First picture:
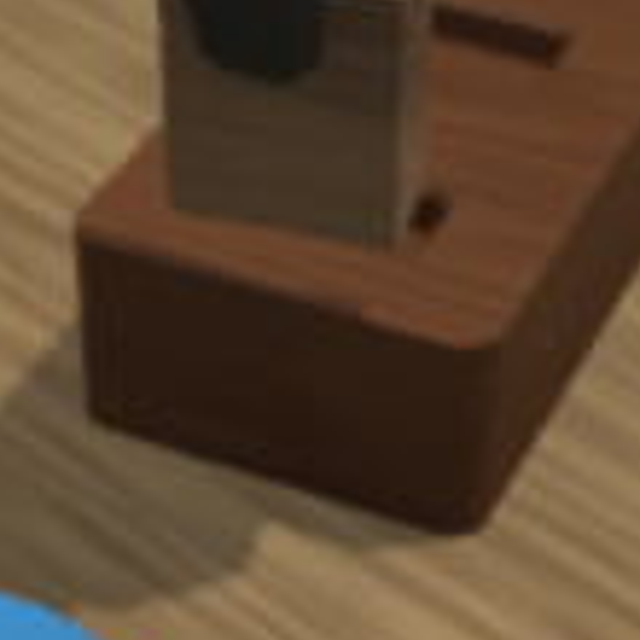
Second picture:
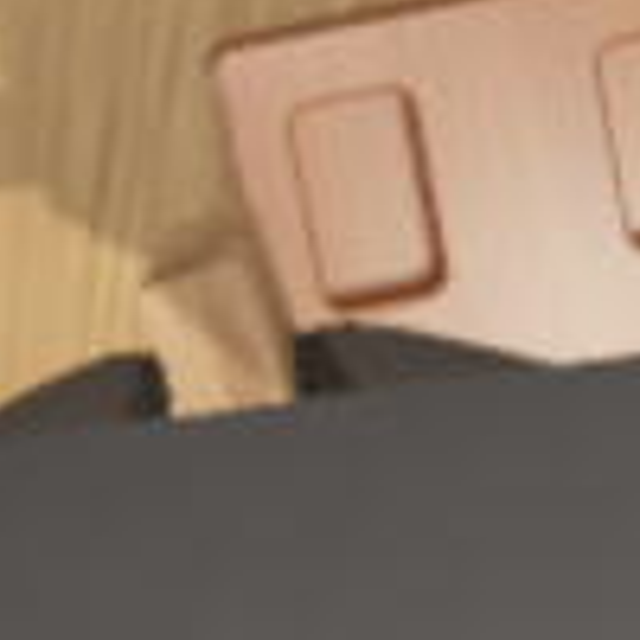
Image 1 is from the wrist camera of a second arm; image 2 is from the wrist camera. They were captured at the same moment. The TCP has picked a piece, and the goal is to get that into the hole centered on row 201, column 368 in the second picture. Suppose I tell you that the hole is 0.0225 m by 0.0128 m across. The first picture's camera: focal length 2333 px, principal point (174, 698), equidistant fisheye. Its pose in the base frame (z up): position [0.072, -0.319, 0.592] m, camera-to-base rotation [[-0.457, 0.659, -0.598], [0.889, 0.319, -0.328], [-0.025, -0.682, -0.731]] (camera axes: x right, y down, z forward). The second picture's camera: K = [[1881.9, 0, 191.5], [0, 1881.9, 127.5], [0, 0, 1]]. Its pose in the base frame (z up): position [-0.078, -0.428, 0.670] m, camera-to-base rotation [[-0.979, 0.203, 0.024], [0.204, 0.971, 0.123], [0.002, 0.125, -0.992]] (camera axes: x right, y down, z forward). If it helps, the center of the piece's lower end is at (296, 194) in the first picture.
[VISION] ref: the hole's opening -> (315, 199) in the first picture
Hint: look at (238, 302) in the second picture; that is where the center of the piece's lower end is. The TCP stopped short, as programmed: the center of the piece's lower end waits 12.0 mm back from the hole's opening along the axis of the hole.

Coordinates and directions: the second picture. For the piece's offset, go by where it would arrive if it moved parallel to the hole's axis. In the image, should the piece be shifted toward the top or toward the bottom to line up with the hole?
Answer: Toward the top
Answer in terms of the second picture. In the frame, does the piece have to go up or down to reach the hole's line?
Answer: It has to go up in the frame.
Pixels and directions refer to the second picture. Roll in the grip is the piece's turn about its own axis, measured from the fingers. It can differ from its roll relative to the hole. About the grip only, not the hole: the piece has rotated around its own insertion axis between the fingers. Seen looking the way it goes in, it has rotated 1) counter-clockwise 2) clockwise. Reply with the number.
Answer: 1
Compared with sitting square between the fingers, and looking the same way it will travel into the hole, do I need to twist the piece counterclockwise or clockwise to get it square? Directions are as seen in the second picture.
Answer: clockwise
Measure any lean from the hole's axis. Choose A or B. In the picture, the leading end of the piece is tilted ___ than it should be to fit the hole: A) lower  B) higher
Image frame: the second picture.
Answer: B
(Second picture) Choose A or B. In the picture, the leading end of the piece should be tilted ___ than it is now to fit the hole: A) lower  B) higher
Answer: A
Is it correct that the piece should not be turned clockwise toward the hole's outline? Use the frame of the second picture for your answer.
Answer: No
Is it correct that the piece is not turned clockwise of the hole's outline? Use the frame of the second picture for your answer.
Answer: Yes
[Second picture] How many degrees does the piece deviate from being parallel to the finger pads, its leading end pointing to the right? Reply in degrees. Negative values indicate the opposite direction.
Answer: 5
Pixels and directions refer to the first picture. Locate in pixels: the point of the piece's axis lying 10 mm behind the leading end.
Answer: (296, 99)
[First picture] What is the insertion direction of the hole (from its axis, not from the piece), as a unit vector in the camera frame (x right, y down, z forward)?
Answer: [0.03, 0.68, 0.73]
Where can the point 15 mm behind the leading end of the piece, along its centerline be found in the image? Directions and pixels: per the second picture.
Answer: (230, 344)
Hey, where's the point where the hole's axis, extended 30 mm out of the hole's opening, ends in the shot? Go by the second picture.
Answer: (399, 254)
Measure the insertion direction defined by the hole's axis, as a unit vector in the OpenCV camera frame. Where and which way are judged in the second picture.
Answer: [0.00, -0.13, 0.99]
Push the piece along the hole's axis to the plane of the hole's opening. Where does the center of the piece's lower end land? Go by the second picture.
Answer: (235, 278)
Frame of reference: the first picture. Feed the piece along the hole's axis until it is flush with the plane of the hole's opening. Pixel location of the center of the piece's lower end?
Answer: (295, 308)
